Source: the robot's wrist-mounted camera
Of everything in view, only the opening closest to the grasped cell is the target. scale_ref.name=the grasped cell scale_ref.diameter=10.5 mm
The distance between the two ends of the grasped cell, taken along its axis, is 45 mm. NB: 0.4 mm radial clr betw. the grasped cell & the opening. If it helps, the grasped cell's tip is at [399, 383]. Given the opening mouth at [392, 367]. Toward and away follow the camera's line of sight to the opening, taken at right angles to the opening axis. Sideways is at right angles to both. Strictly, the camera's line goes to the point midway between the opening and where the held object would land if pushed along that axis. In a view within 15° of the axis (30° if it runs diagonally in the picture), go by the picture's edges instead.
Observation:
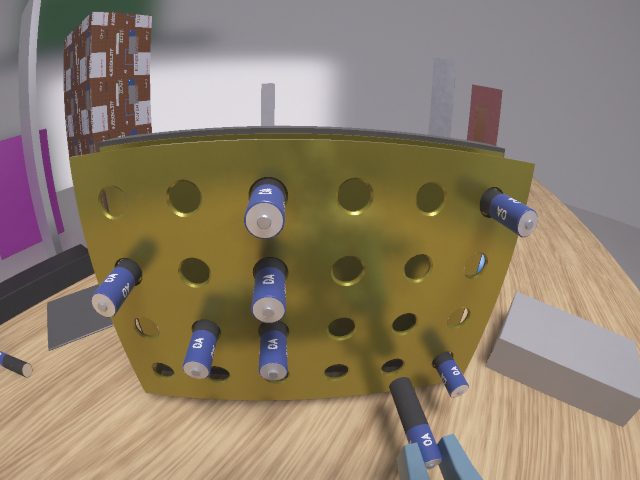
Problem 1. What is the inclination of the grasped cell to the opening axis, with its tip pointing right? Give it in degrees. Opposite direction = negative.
0
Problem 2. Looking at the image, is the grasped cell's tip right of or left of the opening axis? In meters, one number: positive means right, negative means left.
+0.0001
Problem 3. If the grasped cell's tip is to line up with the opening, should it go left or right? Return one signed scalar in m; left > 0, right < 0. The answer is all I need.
+0.0001
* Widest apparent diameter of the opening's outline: 23 px
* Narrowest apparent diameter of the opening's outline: 13 px
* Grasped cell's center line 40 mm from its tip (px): [427, 456]
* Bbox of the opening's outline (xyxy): [381, 359, 403, 374]
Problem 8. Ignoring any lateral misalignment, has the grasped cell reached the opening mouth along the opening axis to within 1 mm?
No
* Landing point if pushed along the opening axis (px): [393, 366]
